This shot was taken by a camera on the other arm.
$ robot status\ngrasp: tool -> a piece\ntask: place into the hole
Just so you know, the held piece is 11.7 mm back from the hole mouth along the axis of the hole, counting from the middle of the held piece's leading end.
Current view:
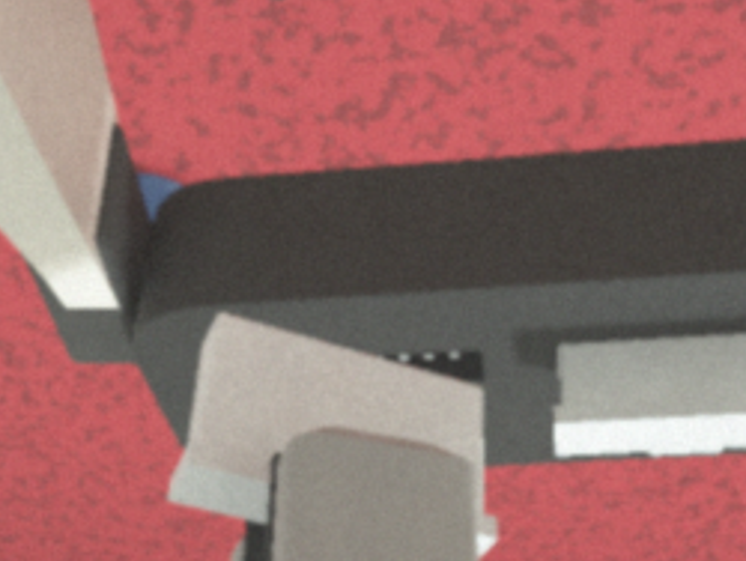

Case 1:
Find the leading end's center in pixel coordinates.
[345, 366]
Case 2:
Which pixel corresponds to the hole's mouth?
[365, 372]
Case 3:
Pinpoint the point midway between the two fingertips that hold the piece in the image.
[346, 495]
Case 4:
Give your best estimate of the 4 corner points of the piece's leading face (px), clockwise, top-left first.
[219, 309], [484, 386], [458, 417], [201, 346]
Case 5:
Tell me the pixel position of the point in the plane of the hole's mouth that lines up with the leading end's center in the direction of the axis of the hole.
[350, 255]
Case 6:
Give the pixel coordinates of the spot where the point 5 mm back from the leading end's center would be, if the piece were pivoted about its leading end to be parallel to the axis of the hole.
[342, 417]
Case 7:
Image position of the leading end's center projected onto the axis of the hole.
[361, 475]
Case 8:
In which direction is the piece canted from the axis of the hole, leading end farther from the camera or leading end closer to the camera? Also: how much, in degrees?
farther, 3 deg
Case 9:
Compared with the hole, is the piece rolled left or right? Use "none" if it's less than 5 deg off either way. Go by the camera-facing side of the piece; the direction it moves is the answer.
right
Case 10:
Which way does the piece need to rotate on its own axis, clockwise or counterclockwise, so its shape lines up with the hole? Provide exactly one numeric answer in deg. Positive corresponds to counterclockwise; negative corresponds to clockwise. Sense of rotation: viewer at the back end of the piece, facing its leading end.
31
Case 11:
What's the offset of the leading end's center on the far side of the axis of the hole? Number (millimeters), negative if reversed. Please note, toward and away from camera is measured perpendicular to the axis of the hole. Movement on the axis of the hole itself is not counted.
-17.8
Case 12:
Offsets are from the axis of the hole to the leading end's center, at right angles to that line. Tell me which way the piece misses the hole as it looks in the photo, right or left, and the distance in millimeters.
Left, 1.9 millimeters
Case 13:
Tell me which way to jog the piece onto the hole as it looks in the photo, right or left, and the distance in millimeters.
Right, 1.9 millimeters
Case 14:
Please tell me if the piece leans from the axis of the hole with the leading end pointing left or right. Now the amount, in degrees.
0 deg
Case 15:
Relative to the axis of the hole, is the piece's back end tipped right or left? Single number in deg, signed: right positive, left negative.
0
